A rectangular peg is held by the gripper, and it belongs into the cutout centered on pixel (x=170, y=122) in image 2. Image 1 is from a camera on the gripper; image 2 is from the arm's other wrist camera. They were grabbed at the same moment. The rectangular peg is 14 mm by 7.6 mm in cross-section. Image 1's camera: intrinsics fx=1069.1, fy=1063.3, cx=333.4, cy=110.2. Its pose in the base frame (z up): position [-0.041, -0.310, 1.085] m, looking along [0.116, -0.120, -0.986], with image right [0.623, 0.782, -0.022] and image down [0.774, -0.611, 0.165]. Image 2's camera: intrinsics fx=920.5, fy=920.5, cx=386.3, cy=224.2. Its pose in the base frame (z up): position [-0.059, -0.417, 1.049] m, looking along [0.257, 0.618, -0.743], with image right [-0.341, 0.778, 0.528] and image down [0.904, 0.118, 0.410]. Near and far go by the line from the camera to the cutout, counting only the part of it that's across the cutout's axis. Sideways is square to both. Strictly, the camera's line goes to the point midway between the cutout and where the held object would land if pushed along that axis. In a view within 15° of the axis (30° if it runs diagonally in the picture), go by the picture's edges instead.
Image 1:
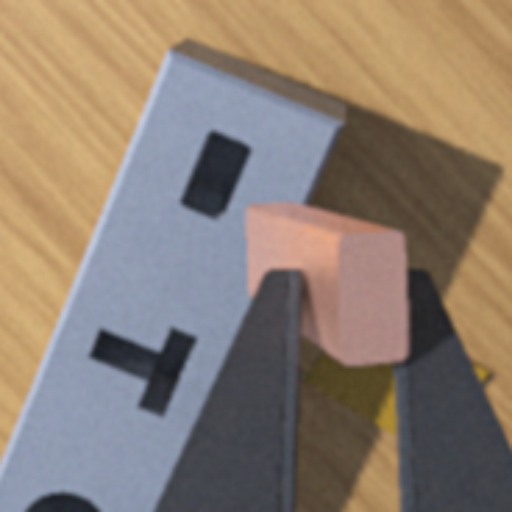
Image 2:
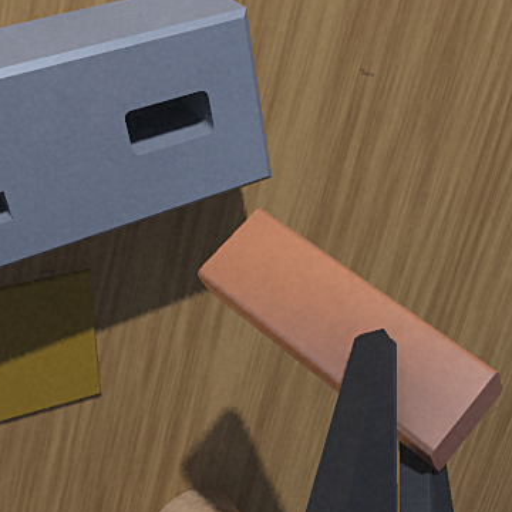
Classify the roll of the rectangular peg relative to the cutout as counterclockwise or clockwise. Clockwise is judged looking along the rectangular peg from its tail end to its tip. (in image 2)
counterclockwise

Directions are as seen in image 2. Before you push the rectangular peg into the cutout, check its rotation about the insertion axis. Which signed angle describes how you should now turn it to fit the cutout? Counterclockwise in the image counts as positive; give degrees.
-23°

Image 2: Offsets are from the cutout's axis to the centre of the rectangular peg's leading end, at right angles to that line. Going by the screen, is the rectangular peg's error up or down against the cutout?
The error is down on the screen.

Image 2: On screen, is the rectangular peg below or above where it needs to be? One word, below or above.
below

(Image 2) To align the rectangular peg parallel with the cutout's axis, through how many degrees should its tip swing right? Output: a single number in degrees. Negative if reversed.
17

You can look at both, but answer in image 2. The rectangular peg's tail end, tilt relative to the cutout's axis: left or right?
right

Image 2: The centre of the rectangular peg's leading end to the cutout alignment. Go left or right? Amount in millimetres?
0 mm

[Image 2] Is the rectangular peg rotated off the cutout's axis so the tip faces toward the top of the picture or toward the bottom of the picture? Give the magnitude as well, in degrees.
up, 11°

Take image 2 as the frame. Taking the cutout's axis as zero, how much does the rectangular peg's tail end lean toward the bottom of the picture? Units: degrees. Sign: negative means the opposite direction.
11
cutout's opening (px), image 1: (215, 175)
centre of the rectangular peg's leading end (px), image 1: (272, 250)
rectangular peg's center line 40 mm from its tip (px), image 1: (359, 291)
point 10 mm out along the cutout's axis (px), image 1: (207, 190)
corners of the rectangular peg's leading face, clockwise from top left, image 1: (246, 204), (296, 201), (299, 296), (248, 300)
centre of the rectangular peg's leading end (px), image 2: (236, 251)
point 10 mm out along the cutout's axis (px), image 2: (193, 144)
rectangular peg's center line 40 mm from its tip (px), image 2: (440, 401)
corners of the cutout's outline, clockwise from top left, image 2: (123, 112), (207, 88), (215, 132), (133, 157)
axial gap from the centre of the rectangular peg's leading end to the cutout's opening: 24 mm
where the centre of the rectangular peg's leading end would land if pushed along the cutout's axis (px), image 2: (180, 191)
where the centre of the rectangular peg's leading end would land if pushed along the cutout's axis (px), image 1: (283, 209)

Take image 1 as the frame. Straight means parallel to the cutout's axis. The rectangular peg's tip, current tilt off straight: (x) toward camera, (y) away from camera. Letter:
y

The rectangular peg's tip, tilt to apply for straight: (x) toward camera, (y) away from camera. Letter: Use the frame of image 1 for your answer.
x
